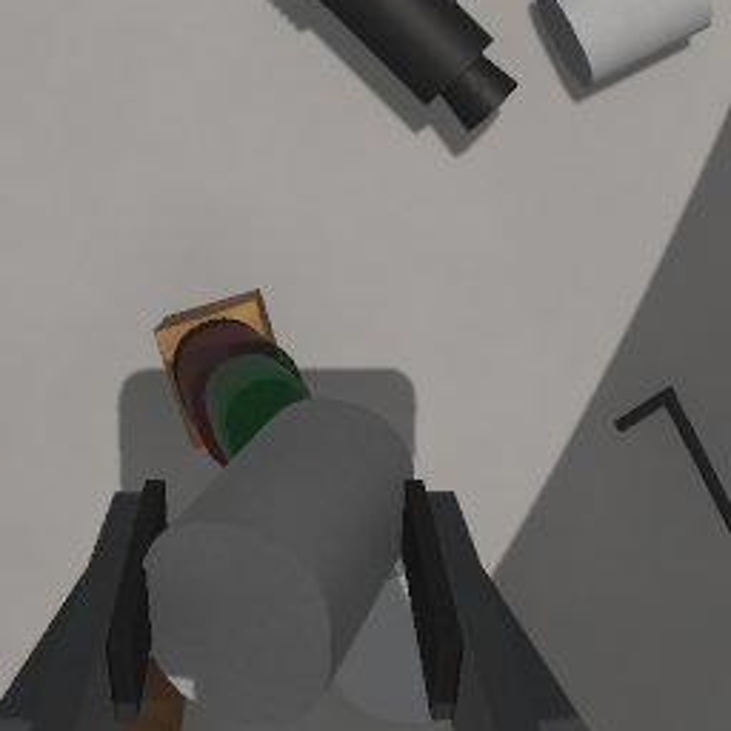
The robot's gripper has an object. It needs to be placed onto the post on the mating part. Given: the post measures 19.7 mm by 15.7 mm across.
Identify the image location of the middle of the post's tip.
[272, 432]
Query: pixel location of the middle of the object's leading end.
[335, 487]
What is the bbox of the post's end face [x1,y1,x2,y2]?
[218, 370, 325, 493]
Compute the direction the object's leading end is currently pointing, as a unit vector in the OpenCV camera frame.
[0.37, -0.34, 0.86]
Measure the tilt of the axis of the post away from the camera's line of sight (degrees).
16
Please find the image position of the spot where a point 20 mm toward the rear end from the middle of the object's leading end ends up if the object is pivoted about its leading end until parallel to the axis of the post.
[379, 535]
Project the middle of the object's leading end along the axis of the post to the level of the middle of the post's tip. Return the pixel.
[283, 431]
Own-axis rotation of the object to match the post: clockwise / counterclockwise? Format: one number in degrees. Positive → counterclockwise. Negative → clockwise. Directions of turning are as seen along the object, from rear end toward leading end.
+18
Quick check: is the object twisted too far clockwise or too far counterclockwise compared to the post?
clockwise
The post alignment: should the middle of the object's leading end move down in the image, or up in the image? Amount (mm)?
0.2 mm down
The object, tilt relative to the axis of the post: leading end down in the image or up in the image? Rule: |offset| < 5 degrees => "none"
Up
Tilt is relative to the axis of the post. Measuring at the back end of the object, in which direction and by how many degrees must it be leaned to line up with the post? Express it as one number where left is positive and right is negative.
-32°
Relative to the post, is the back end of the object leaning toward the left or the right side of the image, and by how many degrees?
Toward the left side, 32 degrees
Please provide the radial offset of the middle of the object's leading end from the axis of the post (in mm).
1.8
